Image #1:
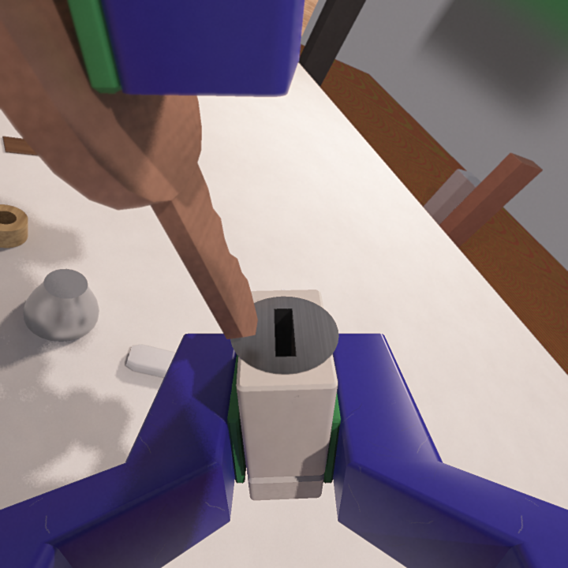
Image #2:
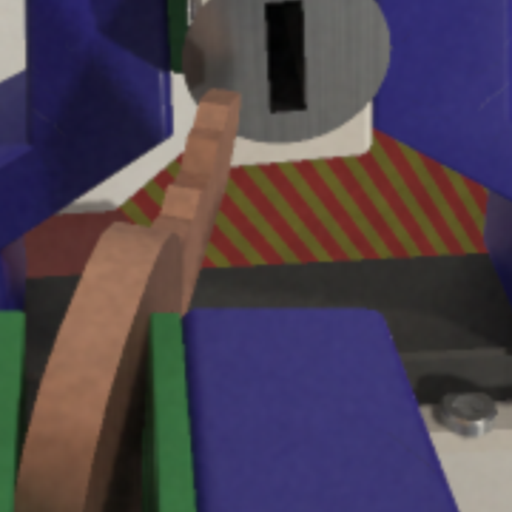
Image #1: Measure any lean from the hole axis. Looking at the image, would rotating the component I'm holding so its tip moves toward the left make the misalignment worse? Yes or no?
No
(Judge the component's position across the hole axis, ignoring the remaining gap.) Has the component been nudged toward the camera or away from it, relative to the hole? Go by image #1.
Toward it
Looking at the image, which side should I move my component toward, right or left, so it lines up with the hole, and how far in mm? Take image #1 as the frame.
Right, 4 mm
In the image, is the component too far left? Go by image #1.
Yes
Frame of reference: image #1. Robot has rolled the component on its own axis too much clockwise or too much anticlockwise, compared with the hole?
clockwise
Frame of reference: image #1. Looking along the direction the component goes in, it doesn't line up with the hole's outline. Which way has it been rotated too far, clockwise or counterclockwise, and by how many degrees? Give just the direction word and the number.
clockwise 7
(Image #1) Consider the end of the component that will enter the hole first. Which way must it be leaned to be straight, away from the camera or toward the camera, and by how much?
Toward the camera, 2°
